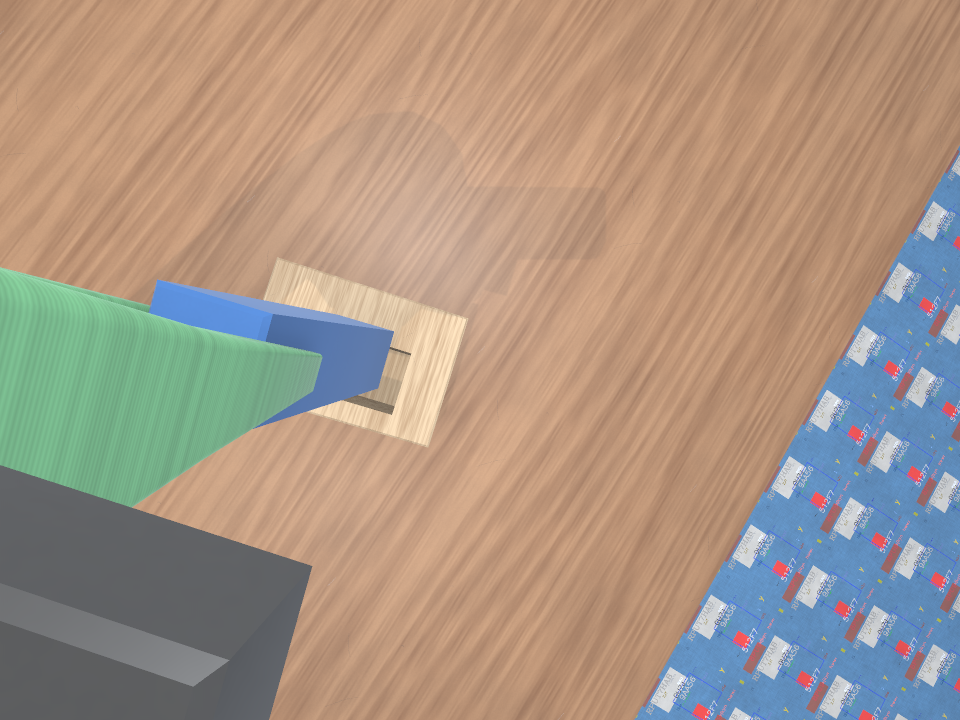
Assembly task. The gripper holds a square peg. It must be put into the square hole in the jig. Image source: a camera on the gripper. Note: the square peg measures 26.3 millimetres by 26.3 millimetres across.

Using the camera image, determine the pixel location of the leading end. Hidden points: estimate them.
x=358, y=351
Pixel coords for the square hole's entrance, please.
x=370, y=374
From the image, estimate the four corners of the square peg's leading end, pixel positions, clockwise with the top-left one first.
x=340, y=318, x=391, y=333, x=377, y=384, x=326, y=369
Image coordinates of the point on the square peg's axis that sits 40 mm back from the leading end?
x=322, y=352
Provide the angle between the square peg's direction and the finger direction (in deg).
0 degrees
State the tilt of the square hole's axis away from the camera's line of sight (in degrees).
8 degrees
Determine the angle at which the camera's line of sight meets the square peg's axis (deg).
18 degrees
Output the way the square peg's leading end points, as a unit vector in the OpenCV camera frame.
[0.06, -0.03, 1.00]
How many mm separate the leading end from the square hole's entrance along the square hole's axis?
Hard to tell from nearly end-on: roughly 4 to 27 mm. A look from the side would help.
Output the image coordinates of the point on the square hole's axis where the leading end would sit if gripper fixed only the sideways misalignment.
x=367, y=374
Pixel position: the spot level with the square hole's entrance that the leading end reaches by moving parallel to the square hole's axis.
x=361, y=352
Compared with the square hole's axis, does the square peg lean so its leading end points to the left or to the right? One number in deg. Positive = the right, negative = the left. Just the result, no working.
9
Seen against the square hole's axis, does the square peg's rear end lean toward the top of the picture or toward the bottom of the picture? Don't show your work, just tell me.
down
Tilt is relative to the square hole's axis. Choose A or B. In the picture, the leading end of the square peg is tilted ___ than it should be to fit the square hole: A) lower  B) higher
B
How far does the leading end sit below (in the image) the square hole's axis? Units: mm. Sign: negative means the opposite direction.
-10.3
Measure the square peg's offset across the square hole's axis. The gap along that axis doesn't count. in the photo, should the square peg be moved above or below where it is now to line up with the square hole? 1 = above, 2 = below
2
